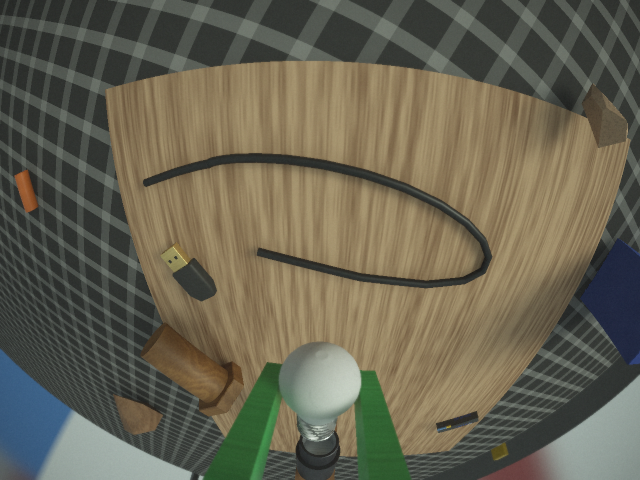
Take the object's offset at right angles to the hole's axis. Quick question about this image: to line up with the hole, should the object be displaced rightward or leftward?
It should be displaced rightward.
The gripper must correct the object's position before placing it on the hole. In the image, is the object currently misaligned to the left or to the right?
To the left
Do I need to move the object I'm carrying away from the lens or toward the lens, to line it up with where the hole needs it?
I need to move it away from the lens.
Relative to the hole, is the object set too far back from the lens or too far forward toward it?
Too far forward toward the lens, 5.2 mm.
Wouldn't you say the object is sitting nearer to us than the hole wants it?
Yes
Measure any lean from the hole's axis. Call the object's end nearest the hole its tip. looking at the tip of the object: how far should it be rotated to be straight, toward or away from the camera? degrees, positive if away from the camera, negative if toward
+4°
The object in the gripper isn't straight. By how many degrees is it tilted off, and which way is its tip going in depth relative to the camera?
4°, tip toward the camera
